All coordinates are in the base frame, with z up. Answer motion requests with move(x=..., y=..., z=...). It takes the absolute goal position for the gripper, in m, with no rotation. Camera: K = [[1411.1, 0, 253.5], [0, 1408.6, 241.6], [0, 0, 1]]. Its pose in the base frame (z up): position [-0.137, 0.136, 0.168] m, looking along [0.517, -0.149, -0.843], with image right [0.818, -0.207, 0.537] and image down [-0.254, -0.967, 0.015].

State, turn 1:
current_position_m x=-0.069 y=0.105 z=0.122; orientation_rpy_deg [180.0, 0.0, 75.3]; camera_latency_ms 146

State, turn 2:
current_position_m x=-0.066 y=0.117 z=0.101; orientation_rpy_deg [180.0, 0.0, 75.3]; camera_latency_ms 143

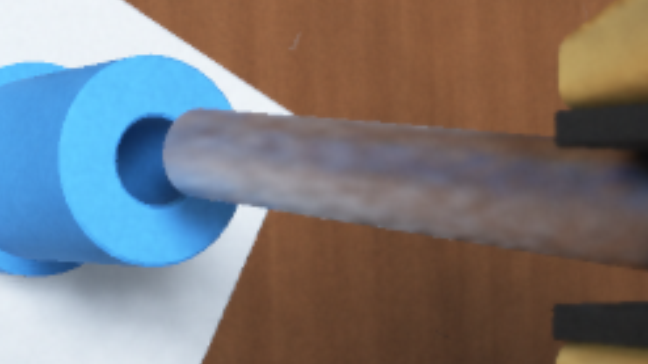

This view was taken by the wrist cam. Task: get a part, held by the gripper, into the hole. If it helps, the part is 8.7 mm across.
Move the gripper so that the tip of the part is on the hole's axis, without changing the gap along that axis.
move(x=-0.065, y=0.116, z=0.101)

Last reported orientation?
[180.0, 0.0, 75.3]
